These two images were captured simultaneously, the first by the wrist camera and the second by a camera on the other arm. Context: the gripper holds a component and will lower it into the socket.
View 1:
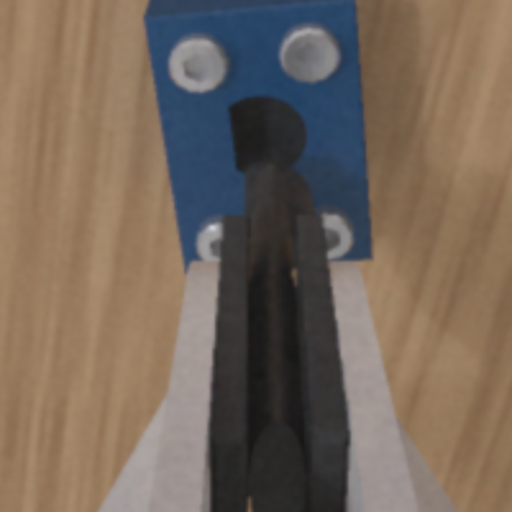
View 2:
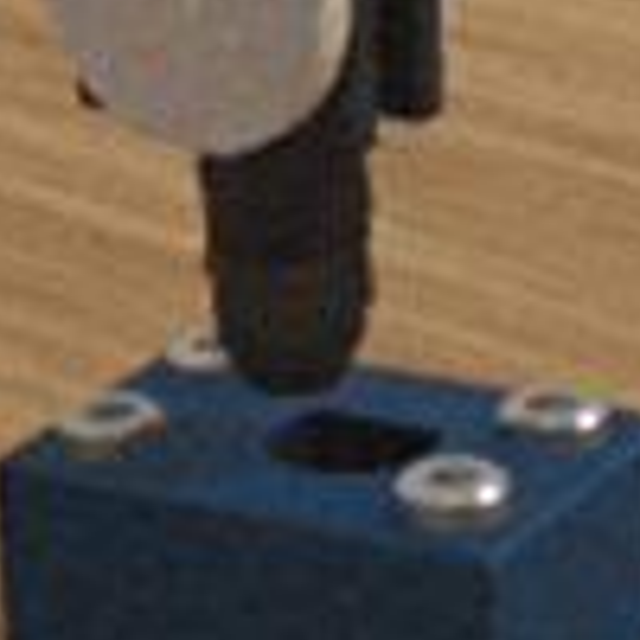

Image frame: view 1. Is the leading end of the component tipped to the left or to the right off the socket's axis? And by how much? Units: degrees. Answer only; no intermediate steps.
0°
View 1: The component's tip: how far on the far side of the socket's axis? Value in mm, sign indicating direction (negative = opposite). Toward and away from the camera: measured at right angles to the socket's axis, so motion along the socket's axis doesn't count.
+3.6
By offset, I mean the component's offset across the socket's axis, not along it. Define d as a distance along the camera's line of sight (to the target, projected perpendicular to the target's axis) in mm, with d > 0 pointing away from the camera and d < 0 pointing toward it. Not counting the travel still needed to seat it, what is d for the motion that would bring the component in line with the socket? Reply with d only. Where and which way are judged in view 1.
-3.6
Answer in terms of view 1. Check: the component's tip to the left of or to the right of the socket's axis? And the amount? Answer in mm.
0.8 mm right
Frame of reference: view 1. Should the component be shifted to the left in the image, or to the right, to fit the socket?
It should be shifted to the left.
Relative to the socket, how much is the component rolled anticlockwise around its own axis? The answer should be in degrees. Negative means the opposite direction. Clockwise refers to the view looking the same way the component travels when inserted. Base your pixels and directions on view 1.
-6
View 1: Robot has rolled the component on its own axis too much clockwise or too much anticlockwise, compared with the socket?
clockwise
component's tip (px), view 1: (269, 182)
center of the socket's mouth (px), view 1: (260, 136)
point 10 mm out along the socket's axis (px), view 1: (261, 190)
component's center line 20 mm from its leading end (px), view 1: (272, 321)
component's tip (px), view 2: (293, 379)
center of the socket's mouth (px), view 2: (353, 439)
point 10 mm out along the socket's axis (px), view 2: (346, 284)
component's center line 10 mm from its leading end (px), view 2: (285, 224)
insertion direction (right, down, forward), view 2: [0.10, 0.92, 0.39]
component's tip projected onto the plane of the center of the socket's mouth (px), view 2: (296, 432)
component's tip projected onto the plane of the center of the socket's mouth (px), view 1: (268, 163)
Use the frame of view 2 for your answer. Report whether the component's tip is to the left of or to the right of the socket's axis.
left
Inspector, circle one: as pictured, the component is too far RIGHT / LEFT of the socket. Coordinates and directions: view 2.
Left
